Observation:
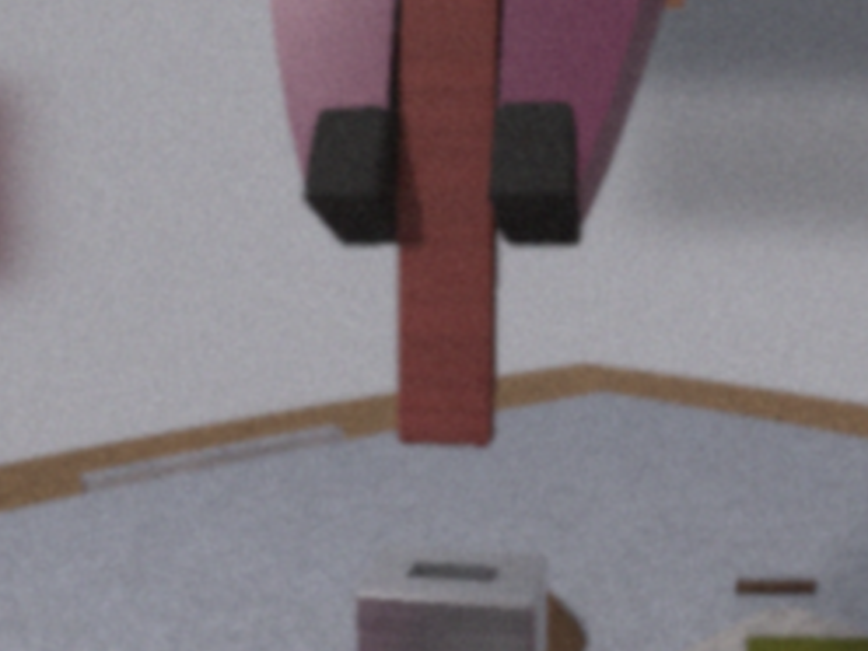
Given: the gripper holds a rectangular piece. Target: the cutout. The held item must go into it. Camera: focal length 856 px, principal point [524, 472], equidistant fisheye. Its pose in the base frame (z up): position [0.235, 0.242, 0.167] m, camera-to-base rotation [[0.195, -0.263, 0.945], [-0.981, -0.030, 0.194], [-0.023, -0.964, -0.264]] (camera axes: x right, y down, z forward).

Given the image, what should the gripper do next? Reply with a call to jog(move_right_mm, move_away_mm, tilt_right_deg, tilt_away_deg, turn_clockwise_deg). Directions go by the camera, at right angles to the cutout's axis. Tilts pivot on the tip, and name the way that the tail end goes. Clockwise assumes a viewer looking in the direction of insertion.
jog(0.5, 2.4, 0, 0, 0)

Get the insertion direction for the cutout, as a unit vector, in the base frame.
[0.00, 0.04, -1.00]

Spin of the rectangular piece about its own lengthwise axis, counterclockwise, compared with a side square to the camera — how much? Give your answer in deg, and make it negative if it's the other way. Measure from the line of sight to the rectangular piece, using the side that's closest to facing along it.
-11.5

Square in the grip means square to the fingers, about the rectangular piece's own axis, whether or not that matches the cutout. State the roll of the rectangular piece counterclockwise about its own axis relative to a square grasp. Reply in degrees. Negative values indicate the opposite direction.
0.0

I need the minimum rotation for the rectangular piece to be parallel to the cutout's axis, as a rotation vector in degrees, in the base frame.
[0, 0, 0]

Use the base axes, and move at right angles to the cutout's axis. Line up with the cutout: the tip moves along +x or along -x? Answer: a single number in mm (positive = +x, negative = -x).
2.4

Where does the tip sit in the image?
[447, 441]

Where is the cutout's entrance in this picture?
[453, 571]

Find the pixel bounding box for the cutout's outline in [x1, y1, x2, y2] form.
[405, 561, 500, 582]

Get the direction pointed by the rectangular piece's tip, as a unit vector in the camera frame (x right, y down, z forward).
[-0.02, 0.96, 0.27]

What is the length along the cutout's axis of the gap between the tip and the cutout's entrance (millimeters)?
14.7 mm

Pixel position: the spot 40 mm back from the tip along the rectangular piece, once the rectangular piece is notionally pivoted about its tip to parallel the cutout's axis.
[452, 30]

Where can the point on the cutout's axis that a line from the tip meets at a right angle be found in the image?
[452, 436]

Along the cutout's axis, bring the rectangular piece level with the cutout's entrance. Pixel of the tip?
[448, 580]
